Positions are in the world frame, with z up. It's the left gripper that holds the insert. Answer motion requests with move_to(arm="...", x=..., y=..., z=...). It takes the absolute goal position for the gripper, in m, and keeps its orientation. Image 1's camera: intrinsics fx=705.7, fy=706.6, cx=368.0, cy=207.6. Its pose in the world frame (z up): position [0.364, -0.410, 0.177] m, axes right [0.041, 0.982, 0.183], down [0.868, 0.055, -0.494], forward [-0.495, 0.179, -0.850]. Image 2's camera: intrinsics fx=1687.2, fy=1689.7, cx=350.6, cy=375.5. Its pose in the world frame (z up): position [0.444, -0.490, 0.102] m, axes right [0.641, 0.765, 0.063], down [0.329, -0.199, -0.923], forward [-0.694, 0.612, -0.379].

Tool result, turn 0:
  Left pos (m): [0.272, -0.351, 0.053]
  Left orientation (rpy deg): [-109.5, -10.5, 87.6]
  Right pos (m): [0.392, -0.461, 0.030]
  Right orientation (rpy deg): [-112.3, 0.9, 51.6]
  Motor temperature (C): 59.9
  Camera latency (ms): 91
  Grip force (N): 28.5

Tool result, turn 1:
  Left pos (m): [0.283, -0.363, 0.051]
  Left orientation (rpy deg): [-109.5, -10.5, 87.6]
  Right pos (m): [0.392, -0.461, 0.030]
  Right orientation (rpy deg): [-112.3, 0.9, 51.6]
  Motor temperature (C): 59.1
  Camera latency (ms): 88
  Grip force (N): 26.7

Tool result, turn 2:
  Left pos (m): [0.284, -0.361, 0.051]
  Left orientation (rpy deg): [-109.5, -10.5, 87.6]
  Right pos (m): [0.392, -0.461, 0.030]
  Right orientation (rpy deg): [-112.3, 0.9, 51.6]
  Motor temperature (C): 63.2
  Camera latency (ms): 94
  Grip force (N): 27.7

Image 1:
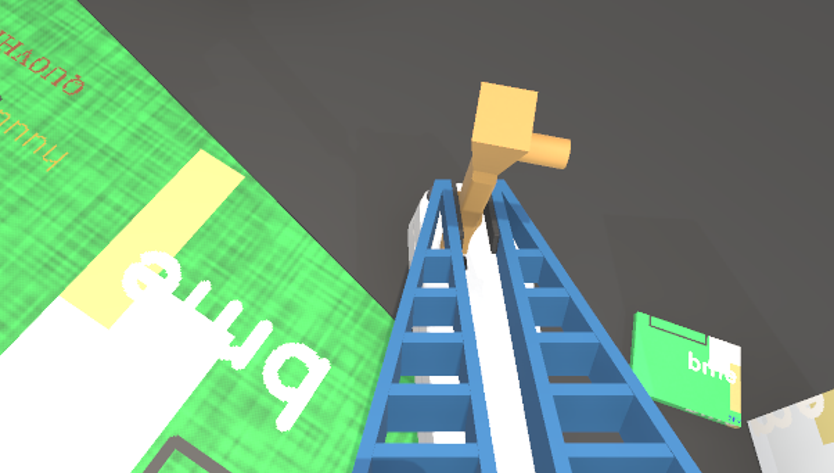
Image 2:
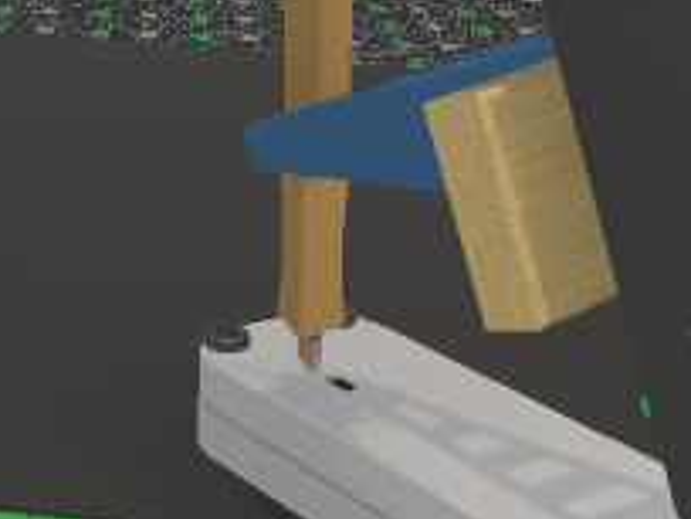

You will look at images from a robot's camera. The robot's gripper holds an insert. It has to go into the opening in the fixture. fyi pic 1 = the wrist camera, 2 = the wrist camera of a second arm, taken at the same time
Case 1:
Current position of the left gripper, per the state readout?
[0.284, -0.361, 0.051]
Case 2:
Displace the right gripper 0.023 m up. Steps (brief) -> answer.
Now at [0.392, -0.461, 0.030]
Move by [0.000, 0.000, 0.023]
x: 0.392 + 0.000 = 0.392
y: -0.461 + 0.000 = -0.461
z: 0.030 + 0.023 = 0.053
Answer: move_to(arm="right", x=0.392, y=-0.461, z=0.053)
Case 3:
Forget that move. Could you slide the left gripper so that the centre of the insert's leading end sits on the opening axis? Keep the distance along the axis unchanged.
move_to(arm="left", x=0.287, y=-0.358, z=0.051)
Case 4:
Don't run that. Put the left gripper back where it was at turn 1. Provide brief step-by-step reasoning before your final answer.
Now at [0.284, -0.361, 0.051]
Move by [-0.001, -0.002, 0.000]
x: 0.284 - 0.001 = 0.283
y: -0.361 - 0.002 = -0.363
z: 0.051 + 0.000 = 0.051
Answer: move_to(arm="left", x=0.283, y=-0.363, z=0.051)
